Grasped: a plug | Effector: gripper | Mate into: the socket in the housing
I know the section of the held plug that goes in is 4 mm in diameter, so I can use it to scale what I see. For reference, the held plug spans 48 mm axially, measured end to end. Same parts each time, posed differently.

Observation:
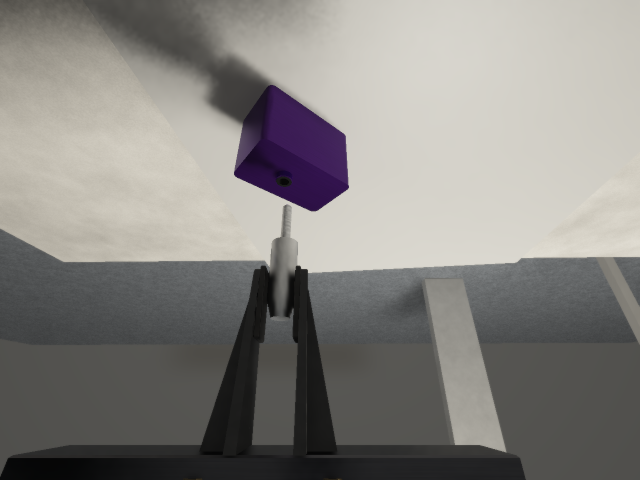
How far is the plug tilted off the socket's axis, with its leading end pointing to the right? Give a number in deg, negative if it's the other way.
0

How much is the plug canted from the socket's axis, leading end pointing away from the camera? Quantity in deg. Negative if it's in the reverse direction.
0

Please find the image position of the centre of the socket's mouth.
[284, 181]

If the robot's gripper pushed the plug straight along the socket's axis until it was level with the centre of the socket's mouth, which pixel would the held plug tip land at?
[289, 181]

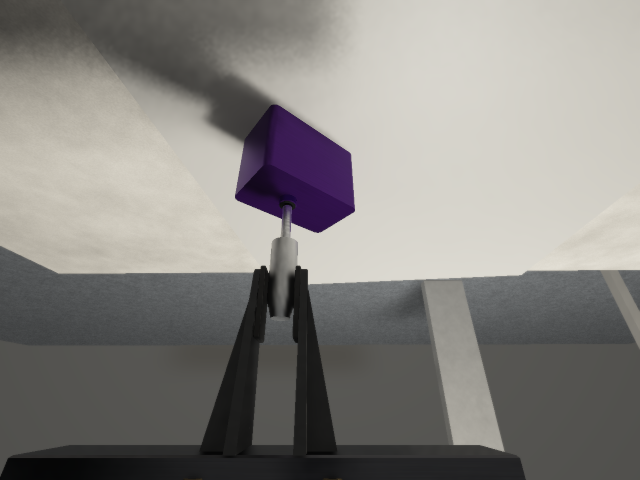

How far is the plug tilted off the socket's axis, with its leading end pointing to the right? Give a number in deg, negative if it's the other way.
0

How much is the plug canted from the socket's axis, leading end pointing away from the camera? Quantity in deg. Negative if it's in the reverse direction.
0

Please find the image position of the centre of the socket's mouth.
[287, 205]

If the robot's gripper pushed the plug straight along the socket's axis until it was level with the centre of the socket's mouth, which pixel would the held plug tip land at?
[287, 205]

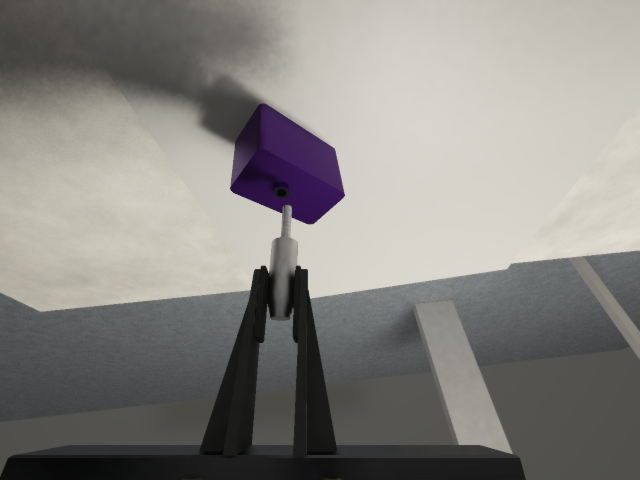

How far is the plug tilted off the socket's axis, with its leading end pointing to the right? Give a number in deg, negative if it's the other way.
5

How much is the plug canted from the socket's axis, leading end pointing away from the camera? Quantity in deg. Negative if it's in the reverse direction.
-7

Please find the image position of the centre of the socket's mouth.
[281, 192]

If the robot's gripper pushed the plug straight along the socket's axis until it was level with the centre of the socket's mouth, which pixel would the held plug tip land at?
[286, 190]
